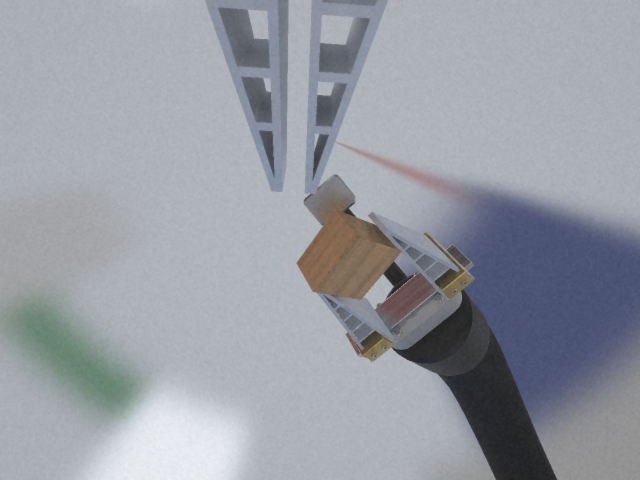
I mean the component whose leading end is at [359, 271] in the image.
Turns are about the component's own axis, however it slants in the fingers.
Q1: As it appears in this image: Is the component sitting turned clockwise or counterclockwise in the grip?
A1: counterclockwise

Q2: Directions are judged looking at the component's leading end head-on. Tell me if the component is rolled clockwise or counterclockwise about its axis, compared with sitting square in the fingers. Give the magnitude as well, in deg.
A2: counterclockwise, 16 degrees

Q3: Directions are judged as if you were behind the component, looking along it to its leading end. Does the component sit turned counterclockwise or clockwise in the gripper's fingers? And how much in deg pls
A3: clockwise, 16 degrees

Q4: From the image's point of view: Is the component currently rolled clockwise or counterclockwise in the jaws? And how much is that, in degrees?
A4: counterclockwise, 16 degrees
